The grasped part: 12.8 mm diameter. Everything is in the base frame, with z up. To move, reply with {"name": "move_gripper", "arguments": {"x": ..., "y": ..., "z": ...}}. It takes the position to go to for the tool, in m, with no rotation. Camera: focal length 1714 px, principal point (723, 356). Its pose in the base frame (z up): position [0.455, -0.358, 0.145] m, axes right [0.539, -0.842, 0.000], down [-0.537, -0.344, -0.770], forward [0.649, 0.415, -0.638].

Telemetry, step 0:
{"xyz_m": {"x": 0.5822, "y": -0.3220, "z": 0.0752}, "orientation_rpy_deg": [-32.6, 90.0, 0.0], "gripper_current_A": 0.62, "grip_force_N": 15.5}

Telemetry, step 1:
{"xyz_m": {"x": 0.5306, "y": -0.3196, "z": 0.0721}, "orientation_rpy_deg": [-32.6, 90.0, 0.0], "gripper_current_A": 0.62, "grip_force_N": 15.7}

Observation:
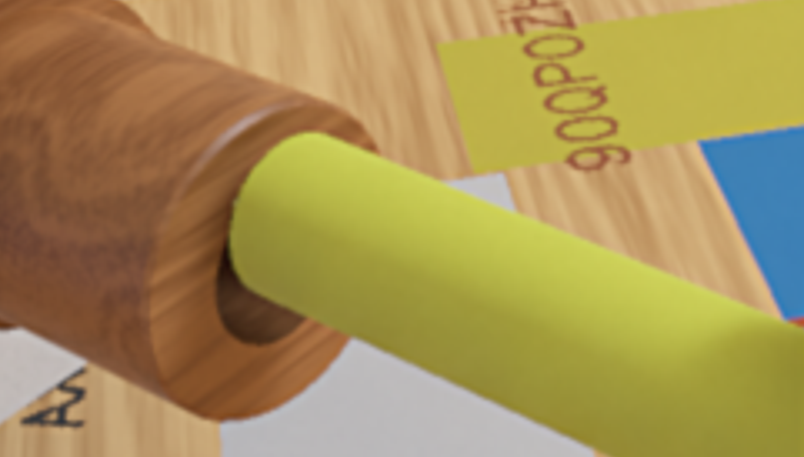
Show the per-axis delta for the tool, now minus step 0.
{"x": -0.0516, "y": 0.0024, "z": -0.0031}
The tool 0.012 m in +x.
{"name": "move_gripper", "arguments": {"x": 0.5426, "y": -0.3196, "z": 0.0721}}
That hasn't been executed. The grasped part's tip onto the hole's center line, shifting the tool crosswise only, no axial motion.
{"name": "move_gripper", "arguments": {"x": 0.5296, "y": -0.3196, "z": 0.0674}}
